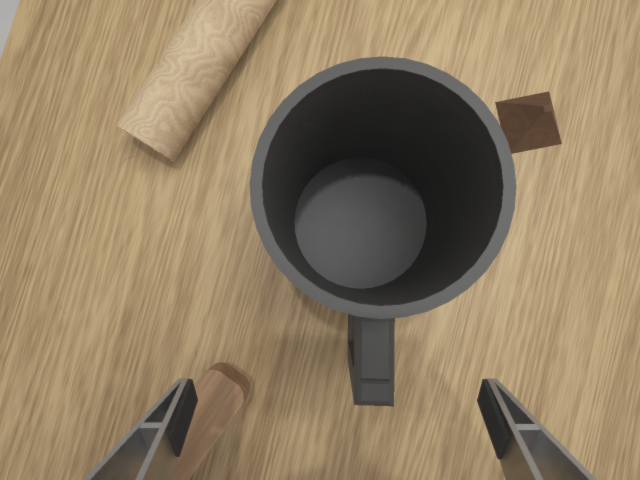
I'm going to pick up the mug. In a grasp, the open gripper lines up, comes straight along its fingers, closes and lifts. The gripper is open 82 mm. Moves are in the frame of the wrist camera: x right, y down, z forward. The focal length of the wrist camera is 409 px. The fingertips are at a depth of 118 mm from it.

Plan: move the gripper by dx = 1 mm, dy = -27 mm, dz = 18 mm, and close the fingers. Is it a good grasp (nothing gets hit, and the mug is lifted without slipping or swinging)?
Yes.
